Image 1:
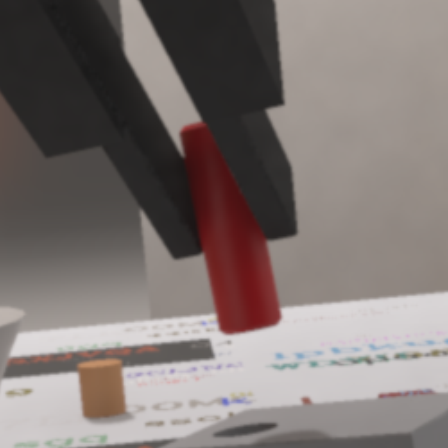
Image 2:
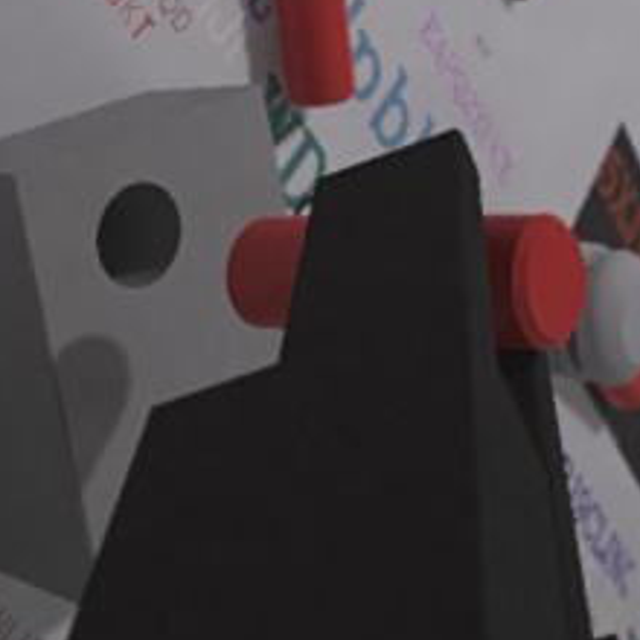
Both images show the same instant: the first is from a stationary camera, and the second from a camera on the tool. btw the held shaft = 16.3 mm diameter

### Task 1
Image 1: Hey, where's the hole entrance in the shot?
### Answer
[245, 430]
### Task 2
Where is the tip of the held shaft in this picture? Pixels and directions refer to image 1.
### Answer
[251, 329]
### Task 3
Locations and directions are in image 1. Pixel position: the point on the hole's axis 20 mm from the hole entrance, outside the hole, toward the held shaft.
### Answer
[232, 352]
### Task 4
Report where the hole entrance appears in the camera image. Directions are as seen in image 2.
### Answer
[140, 234]
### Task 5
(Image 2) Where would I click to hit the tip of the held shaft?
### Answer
[261, 271]
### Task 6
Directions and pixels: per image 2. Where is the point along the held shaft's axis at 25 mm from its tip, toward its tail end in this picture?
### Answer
[385, 275]
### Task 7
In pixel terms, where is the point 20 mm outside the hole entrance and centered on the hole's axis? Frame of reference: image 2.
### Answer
[222, 240]
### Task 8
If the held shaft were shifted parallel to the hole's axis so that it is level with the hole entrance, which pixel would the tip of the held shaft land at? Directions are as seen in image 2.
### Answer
[156, 261]
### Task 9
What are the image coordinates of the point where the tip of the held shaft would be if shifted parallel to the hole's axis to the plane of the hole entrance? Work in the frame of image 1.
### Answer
[267, 426]
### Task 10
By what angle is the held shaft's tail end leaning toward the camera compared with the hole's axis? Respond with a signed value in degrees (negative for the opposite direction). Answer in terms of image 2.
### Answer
1
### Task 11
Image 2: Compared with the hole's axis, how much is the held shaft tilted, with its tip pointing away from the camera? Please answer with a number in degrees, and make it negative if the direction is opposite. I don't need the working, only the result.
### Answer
1
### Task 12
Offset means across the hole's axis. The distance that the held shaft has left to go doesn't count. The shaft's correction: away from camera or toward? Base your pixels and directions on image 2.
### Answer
Toward the camera.
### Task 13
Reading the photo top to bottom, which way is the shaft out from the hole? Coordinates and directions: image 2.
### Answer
Toward the bottom
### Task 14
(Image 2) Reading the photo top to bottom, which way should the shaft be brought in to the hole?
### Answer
Toward the top
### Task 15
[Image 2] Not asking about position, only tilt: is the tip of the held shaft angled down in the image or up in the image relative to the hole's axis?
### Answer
Down
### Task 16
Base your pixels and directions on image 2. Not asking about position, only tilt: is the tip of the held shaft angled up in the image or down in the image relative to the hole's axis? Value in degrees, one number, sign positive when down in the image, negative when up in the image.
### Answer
2
